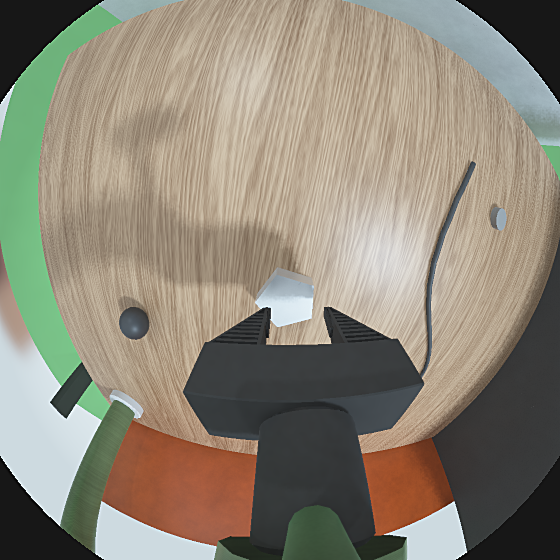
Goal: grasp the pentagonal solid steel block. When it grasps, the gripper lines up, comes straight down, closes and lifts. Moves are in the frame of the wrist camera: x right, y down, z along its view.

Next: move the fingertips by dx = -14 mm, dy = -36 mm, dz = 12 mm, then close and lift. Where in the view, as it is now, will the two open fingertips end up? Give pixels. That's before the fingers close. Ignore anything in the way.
[255, 268] and [305, 268]

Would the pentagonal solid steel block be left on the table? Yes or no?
Yes
